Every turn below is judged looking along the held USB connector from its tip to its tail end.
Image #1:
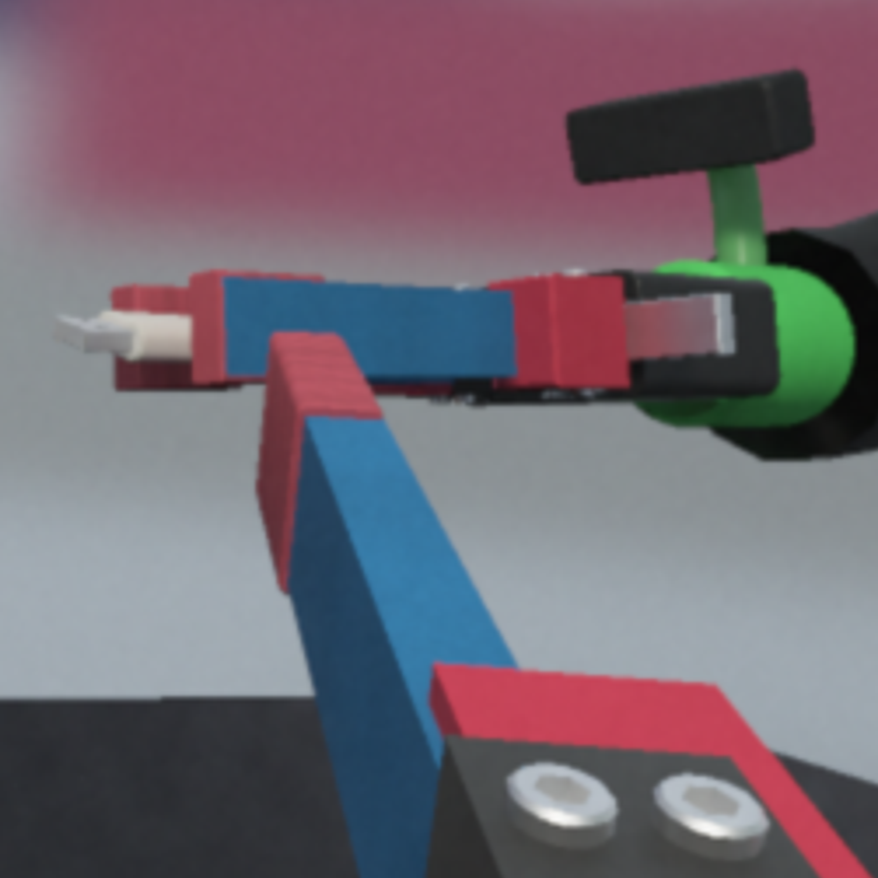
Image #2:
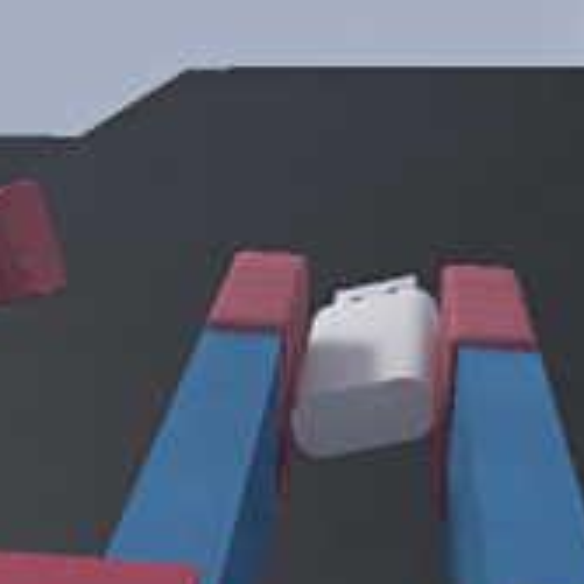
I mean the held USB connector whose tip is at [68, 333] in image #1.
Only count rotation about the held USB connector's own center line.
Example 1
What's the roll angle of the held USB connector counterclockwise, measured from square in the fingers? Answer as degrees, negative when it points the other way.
-17
